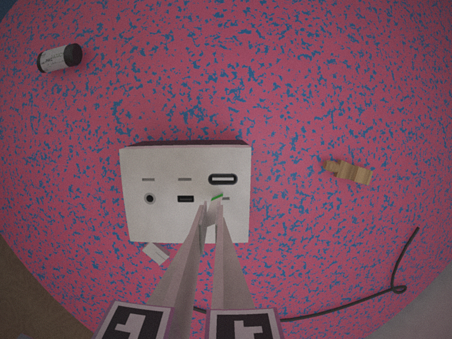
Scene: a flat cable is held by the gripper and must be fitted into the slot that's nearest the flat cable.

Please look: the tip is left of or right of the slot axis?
Left
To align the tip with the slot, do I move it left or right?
Right
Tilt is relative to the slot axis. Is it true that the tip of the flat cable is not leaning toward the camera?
No
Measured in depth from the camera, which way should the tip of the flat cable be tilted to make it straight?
Away from the camera
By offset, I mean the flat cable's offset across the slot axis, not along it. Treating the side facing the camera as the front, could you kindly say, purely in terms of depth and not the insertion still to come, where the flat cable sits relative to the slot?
In front of it
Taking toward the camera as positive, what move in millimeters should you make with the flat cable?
-3.9 mm
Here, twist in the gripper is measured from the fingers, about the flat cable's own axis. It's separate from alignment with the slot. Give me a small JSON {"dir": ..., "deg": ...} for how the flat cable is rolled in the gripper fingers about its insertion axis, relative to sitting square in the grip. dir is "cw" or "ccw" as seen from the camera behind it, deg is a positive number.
{"dir": "ccw", "deg": 27}
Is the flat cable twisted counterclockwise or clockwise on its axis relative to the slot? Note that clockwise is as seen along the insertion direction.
Counterclockwise
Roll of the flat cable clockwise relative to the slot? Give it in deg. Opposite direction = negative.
-27
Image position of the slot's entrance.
(222, 198)
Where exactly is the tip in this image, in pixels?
(217, 194)
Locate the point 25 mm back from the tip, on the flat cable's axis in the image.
(214, 207)
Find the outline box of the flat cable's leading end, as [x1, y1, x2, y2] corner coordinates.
[212, 191, 223, 197]
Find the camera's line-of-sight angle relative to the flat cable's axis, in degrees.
21
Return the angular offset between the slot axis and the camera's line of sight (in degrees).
19
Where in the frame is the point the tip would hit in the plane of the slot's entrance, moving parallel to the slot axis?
(217, 194)
